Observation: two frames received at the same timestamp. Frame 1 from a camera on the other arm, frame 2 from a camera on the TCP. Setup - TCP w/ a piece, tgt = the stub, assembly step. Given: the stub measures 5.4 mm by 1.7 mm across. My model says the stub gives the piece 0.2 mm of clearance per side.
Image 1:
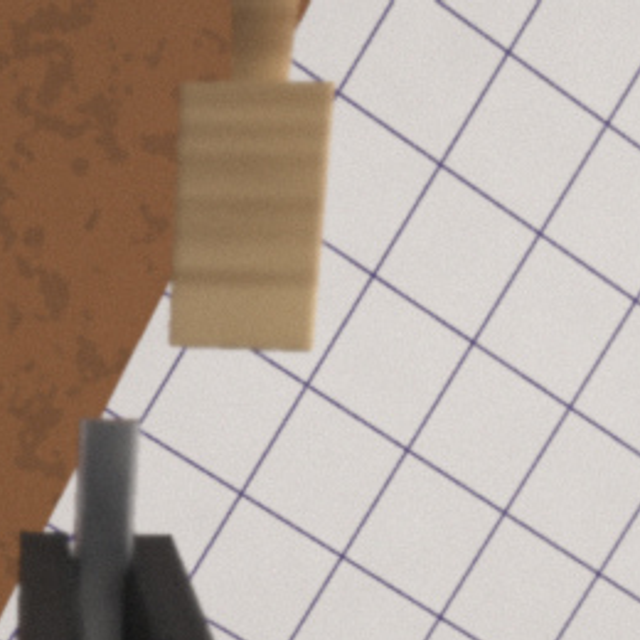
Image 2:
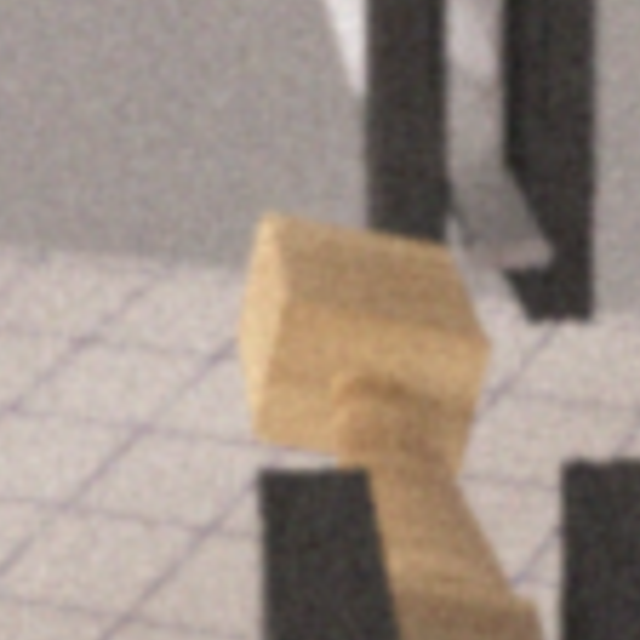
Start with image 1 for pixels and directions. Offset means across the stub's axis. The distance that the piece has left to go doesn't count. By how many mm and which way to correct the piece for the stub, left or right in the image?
11.0 mm left

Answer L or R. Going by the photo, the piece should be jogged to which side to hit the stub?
L

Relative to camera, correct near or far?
Near
